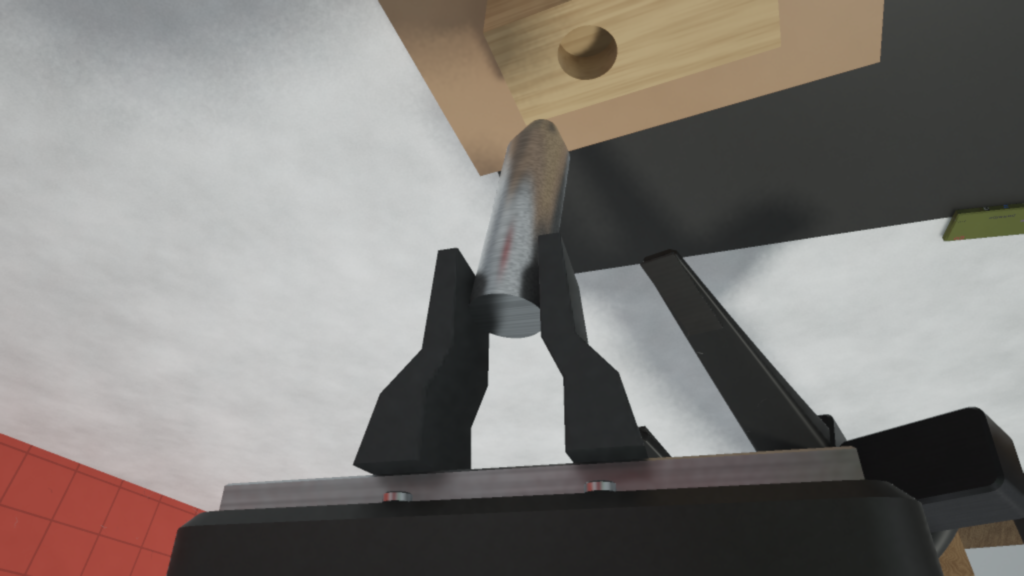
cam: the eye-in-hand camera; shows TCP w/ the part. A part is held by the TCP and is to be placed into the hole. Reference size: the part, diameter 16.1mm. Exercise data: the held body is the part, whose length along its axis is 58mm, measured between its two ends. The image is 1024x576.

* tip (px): (542, 132)
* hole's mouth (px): (587, 53)
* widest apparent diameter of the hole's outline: 61 px
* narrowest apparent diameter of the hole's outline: 54 px
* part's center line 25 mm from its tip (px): (529, 200)
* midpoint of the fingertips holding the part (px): (512, 270)
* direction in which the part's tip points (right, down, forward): [0.16, -0.79, 0.59]
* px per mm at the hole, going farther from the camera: 3.3
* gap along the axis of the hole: 29 mm
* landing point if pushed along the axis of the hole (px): (543, 68)
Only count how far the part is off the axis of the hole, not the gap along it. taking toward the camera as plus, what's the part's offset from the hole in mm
-4 mm
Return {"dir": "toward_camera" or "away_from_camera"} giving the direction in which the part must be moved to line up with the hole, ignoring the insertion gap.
{"dir": "toward_camera"}
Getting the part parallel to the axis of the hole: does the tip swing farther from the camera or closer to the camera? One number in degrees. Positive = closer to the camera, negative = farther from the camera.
-1
